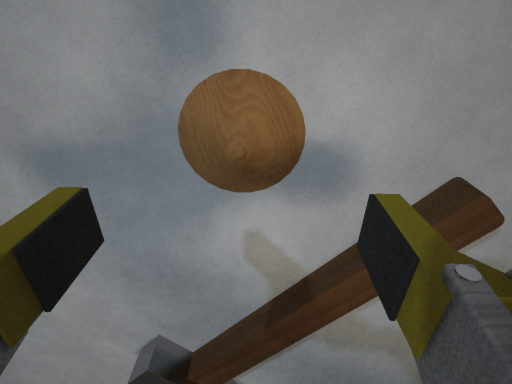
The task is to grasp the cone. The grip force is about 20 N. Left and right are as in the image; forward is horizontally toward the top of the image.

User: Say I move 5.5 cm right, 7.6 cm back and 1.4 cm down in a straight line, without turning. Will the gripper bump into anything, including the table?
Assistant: No.
